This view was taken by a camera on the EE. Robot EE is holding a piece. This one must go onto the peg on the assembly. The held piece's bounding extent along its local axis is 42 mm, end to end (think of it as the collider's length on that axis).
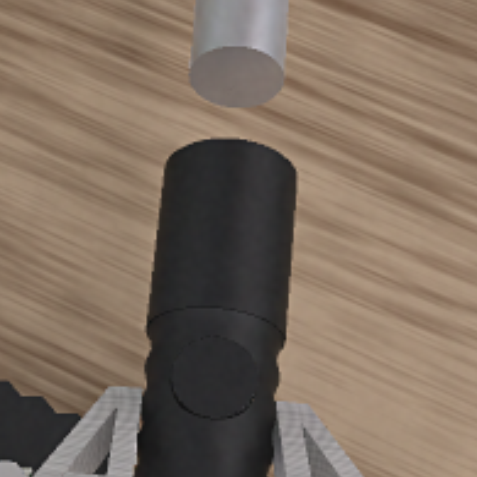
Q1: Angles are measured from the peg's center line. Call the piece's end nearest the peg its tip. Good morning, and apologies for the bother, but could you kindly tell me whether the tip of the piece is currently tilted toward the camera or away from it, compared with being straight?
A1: Toward
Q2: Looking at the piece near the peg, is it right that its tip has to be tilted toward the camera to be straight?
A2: No
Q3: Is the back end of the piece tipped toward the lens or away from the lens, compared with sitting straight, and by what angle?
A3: Away from the lens, 3°
